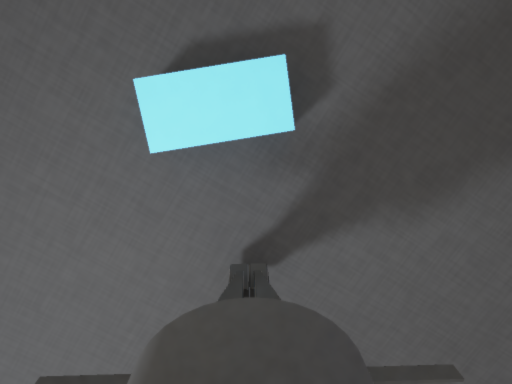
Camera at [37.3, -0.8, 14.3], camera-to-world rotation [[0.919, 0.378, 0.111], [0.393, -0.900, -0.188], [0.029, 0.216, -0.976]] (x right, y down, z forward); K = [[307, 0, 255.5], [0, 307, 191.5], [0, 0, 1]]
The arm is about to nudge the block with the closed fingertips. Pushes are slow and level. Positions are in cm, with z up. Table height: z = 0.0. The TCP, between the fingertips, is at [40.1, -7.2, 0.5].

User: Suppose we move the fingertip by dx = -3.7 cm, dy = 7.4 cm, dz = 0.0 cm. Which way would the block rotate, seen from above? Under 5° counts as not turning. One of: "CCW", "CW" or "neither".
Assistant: CCW

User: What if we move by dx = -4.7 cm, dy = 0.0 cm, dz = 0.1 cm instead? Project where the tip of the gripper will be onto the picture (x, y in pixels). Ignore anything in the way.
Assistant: [157, 237]
